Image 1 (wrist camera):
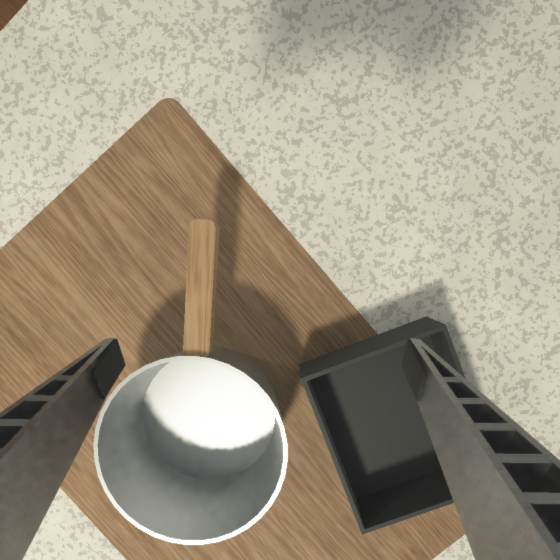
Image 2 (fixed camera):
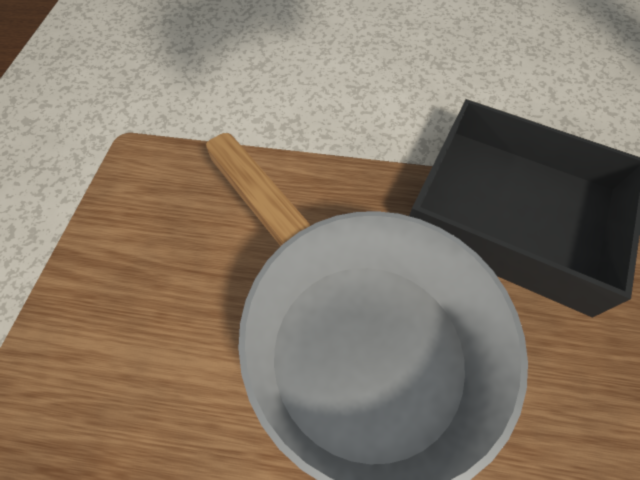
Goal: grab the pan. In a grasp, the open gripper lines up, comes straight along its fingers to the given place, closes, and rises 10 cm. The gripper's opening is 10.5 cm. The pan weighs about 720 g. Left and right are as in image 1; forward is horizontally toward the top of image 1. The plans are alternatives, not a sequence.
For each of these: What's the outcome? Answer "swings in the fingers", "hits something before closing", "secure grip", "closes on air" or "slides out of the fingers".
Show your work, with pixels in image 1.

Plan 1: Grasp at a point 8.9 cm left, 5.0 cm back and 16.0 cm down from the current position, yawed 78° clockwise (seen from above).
Open fingertips: [161, 297] and [188, 413]
Their height above the table: 4.7 cm
Way in: clear.
The fingers overlap it by 2.4 cm from their tips.
Width at the pads: 0.6 cm
Once gripped, the pads press on it about 15° from head-on.
Weight: about 720 g
Center of mass: [203, 420]
That's more twist than the pads can resist.
Answer: swings in the fingers

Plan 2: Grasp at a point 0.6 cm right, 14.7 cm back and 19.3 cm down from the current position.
Open fingertips: [231, 443] and [337, 444]
Their height above the table: 1.4 cm
Way in: a finger hits the tray at [342, 482].
Answer: hits something before closing
